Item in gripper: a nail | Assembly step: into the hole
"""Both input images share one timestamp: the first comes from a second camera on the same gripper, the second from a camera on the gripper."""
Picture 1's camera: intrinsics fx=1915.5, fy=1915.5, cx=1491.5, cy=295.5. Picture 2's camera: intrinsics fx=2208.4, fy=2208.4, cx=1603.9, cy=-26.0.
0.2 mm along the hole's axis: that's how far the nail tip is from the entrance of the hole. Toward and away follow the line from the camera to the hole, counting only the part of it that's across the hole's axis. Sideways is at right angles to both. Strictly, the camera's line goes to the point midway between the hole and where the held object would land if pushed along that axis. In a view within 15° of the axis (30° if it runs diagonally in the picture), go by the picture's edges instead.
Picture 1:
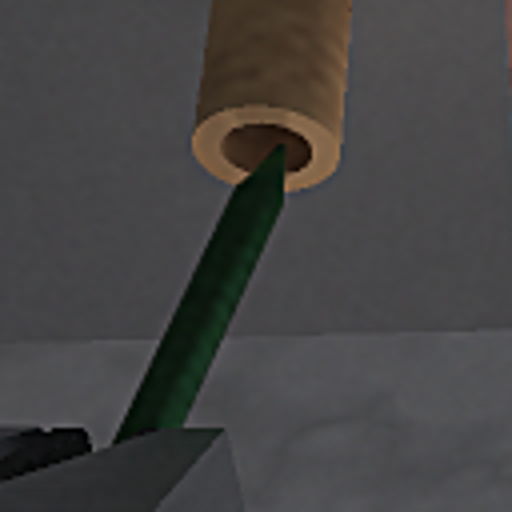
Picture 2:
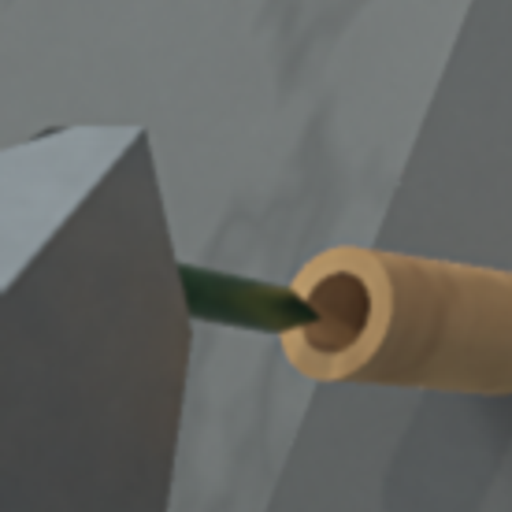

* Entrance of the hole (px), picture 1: (267, 150)
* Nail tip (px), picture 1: (282, 145)
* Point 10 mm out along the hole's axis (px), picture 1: (254, 265)
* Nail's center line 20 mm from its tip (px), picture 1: (164, 400)
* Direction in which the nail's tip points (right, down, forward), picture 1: [-0.01, -0.81, 0.58]
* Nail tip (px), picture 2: (317, 318)
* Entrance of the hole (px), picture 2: (335, 312)
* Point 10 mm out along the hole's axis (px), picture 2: (201, 295)
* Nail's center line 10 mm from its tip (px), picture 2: (224, 299)
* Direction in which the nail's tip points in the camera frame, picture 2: [-0.02, 0.26, 0.97]
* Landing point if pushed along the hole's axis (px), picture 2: (320, 318)
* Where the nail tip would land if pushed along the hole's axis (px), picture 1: (283, 143)
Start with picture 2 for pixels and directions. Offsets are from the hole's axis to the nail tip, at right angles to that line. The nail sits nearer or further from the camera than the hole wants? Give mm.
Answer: Further, 1 mm.
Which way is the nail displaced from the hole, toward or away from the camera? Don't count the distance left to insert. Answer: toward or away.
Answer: away
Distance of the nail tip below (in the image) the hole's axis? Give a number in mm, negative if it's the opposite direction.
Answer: 0
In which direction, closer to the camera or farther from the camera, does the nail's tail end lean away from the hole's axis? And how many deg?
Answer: Closer, 15 deg
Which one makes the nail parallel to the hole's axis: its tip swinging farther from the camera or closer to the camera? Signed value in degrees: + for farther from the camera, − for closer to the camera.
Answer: -15
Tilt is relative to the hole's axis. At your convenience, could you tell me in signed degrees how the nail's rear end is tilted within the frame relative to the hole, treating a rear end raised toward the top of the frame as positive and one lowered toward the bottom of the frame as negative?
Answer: +3°
